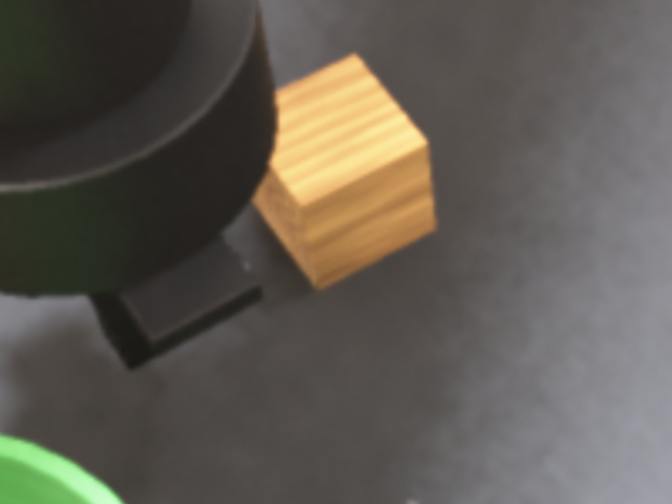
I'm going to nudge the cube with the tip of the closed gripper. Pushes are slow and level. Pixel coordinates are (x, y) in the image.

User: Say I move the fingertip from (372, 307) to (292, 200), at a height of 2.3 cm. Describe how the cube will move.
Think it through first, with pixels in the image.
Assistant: In the image, it goes mostly up.
The center of mass is at (336, 172). Projected to the push's height, it's at (333, 152).
The push's line passes left of the center of mass.
Pushing up, left of the center of mass, turns it clockwise.
Answer: It slides, and turns clockwise by about 25° (seen from above).
